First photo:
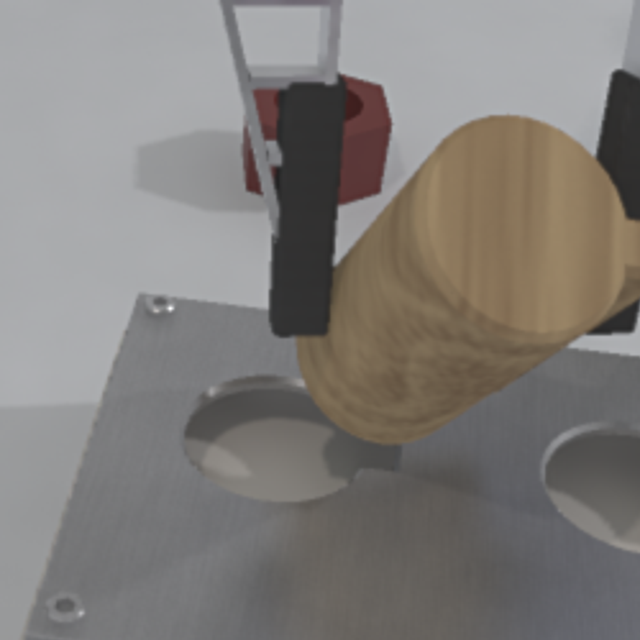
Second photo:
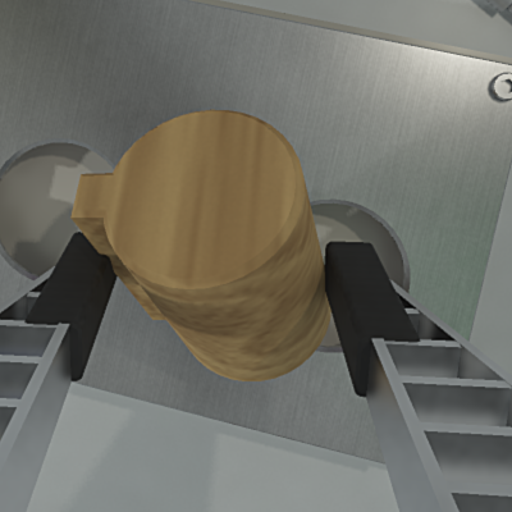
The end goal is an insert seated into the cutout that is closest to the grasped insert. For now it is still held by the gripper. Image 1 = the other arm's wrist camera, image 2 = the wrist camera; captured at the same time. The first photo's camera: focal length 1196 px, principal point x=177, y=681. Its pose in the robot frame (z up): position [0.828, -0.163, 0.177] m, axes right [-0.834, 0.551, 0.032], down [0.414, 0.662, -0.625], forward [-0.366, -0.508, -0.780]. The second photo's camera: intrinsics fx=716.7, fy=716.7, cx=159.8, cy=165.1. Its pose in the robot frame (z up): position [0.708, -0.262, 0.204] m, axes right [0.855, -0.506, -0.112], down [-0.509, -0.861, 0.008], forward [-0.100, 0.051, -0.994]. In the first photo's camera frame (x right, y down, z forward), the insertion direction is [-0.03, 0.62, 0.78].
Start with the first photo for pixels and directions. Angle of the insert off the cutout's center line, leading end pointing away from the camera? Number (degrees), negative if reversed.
+30
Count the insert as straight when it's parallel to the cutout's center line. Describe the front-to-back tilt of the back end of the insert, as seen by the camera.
Leaning toward the camera
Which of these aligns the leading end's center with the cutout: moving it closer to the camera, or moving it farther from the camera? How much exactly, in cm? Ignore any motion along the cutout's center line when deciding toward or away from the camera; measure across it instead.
Closer, 0.86 cm
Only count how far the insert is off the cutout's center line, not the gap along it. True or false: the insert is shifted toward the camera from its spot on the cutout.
False
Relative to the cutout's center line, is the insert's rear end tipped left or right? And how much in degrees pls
Right, 18 degrees
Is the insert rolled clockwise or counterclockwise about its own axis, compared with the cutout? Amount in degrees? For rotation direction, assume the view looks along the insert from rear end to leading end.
Counterclockwise, 11 degrees
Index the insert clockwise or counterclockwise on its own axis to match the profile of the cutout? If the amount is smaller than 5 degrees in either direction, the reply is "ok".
Clockwise
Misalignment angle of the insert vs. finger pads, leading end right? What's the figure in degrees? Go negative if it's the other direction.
-13
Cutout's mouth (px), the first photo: x=275, y=435
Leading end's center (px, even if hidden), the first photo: x=381, y=355
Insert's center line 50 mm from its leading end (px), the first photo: x=526, y=226
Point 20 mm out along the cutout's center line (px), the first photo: x=287, y=344
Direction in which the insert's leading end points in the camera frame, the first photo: [-0.24, 0.10, 0.97]
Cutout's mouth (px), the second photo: x=330, y=276
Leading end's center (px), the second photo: x=253, y=306
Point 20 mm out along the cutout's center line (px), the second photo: x=342, y=291
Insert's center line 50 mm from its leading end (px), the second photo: x=199, y=190
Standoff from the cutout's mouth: 1.44 cm
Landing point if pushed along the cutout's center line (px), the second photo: x=252, y=293
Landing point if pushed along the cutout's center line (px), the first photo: x=369, y=418
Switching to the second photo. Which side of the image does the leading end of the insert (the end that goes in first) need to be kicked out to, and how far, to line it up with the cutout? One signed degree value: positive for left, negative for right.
11°
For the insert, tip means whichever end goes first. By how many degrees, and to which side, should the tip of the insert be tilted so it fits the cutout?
11° to the left
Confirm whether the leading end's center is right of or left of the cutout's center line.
Left
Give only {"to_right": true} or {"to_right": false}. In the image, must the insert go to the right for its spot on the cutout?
{"to_right": true}
